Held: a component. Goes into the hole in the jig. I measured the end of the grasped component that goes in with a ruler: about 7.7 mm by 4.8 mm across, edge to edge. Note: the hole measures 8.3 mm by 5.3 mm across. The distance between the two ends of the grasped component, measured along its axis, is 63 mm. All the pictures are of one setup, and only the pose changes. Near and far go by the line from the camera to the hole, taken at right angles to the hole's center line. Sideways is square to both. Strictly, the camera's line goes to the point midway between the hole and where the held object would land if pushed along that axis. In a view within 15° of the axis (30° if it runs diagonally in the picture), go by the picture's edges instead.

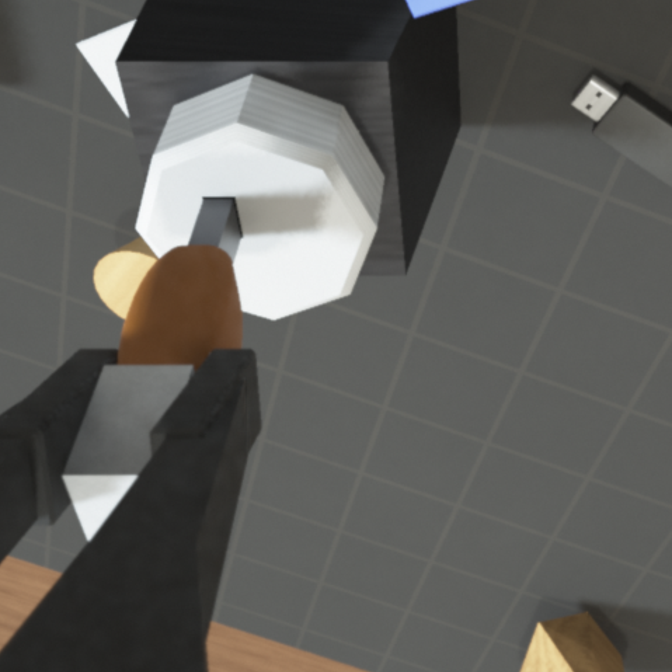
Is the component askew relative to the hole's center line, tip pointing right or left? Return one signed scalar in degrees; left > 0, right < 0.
0
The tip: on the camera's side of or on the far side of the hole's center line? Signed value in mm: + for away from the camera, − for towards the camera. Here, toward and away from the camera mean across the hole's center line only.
0.0
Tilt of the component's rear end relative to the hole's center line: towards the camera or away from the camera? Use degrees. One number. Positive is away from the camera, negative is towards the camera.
0

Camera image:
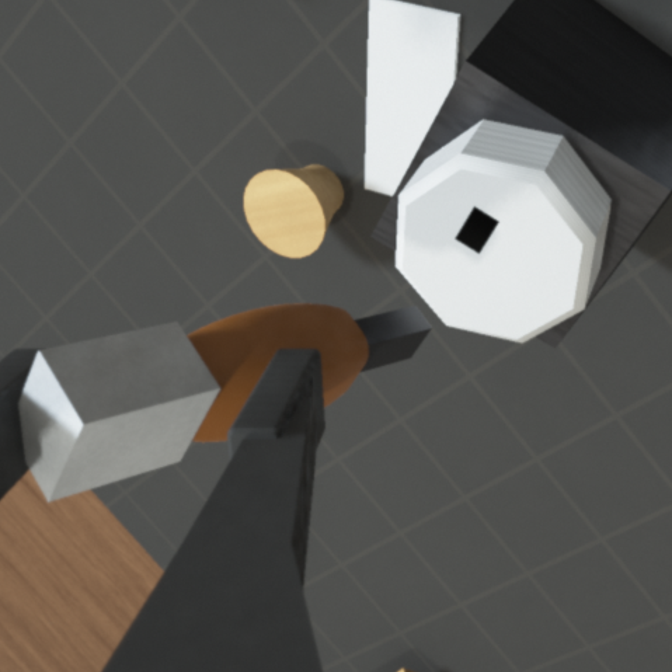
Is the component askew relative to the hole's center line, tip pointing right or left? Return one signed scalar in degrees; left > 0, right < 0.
-32
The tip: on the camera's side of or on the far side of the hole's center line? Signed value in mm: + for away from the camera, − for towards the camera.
+3.7
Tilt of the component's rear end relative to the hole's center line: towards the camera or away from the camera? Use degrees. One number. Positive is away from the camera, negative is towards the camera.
0

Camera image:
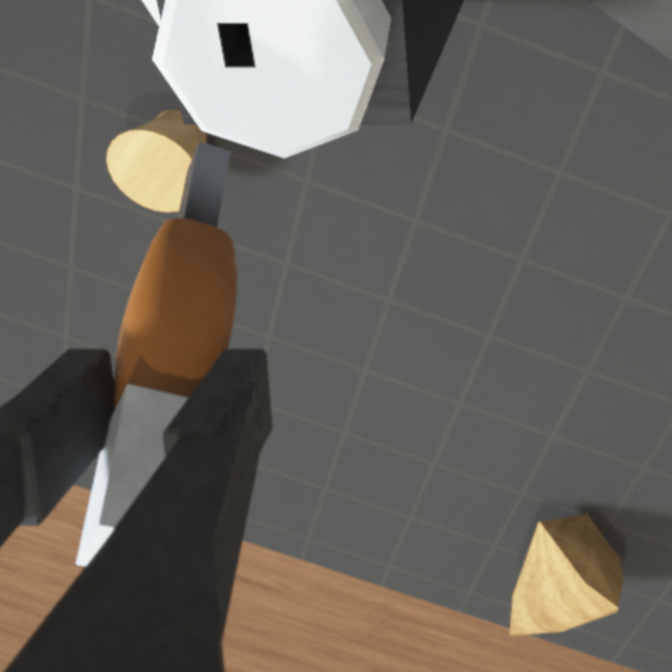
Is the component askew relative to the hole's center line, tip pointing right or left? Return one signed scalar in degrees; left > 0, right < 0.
+7
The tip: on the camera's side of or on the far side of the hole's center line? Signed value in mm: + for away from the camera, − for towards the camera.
+3.4
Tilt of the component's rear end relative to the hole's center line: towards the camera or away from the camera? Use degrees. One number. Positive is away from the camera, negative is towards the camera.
+17

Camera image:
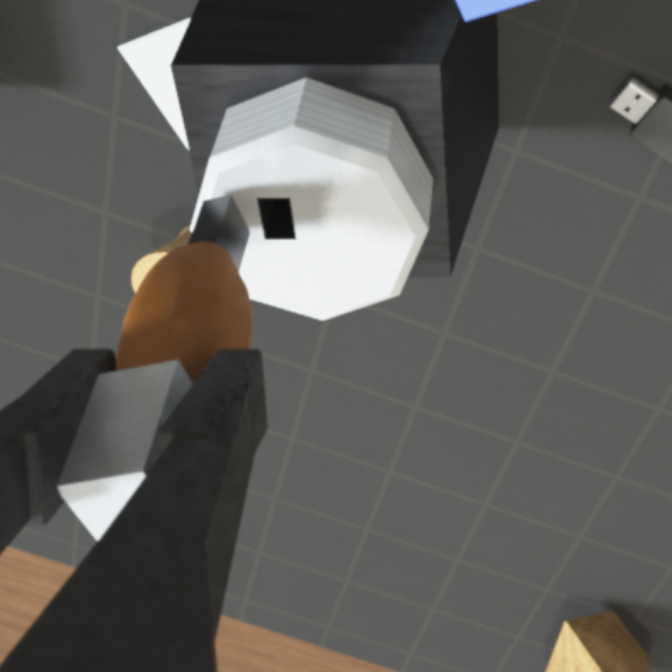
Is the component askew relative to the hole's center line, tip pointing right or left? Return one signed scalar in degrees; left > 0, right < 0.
0
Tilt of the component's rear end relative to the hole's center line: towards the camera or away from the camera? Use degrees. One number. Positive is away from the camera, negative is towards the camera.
+1

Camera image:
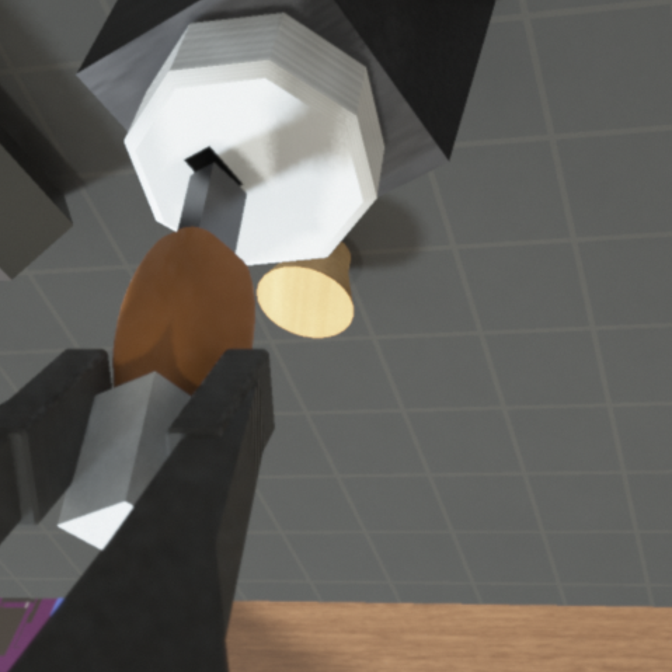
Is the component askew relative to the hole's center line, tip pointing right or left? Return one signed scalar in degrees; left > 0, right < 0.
+4
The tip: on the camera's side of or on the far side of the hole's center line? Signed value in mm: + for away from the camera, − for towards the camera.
+0.9
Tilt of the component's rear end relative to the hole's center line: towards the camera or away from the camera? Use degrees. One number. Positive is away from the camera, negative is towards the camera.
+10
